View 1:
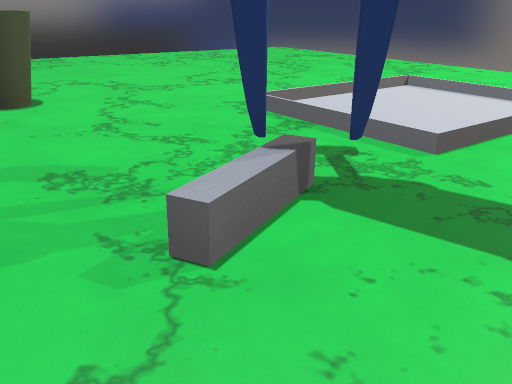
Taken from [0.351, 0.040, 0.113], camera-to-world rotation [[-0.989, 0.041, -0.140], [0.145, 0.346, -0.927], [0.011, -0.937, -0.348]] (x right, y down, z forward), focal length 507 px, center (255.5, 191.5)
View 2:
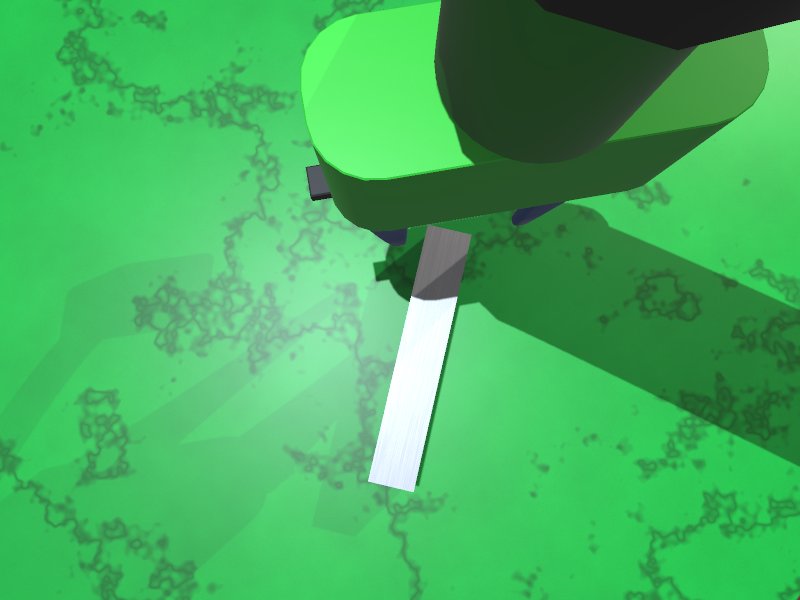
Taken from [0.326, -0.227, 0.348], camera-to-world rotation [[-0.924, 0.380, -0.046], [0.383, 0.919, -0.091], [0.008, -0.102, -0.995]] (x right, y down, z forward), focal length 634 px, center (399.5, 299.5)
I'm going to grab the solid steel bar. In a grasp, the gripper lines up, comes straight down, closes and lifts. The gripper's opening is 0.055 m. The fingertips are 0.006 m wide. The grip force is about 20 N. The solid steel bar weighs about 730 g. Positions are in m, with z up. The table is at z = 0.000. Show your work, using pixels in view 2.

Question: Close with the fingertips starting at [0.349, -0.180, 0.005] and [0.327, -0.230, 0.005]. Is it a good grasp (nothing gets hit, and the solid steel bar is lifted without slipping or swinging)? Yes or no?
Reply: Open fingertips: [388, 463] and [390, 359]
Their height above the table: 0.005 m
Way in: a finger hits the solid steel bar at [382, 475].
Answer: No
